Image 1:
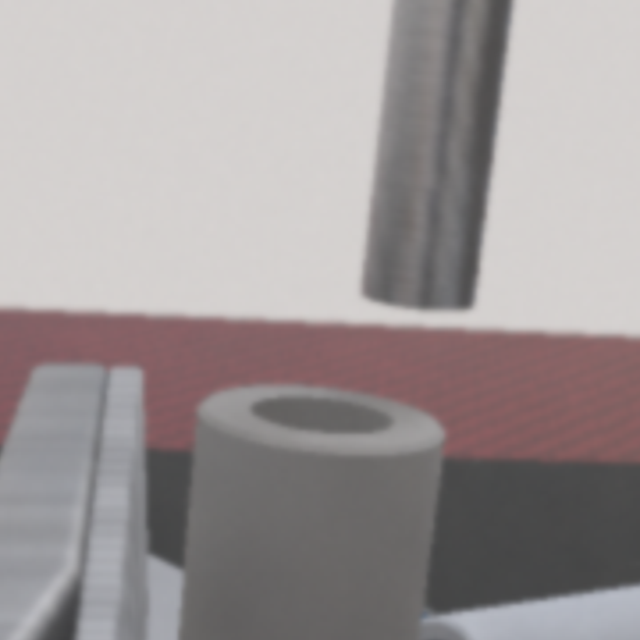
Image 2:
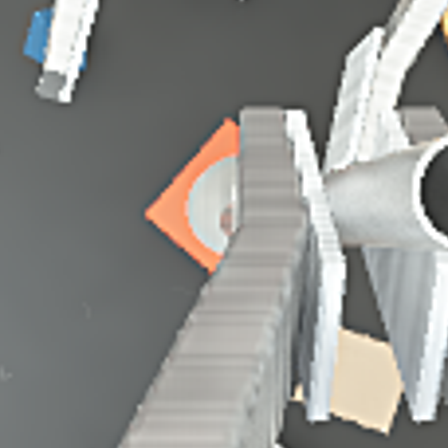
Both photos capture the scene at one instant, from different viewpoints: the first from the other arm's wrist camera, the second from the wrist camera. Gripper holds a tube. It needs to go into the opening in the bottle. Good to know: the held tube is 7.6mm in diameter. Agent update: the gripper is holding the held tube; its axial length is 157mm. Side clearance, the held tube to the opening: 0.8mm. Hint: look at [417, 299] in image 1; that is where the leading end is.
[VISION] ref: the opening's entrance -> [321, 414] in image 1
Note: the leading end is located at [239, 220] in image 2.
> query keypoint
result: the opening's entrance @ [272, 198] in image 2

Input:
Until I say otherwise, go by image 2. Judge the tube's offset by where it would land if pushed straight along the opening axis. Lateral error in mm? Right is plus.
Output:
-7.3 mm
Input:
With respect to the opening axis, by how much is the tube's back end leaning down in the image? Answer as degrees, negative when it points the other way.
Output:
0
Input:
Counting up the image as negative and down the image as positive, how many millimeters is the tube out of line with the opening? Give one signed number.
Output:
+4.4 mm
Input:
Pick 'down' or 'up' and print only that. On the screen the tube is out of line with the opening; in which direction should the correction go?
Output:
up
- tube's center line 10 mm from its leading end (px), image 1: [435, 145]
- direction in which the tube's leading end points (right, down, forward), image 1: [-0.09, 0.95, 0.31]
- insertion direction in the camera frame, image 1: [-0.09, 0.95, 0.31]
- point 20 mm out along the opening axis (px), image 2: [285, 195]
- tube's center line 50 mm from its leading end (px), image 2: [269, 216]
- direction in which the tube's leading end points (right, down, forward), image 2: [0.00, 0.01, 1.00]
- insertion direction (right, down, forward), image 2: [0.00, 0.01, 1.00]
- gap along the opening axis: 6.8 mm
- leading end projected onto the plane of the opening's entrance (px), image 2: [235, 221]
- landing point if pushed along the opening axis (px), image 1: [405, 399]
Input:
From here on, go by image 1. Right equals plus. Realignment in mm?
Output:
-5.3 mm
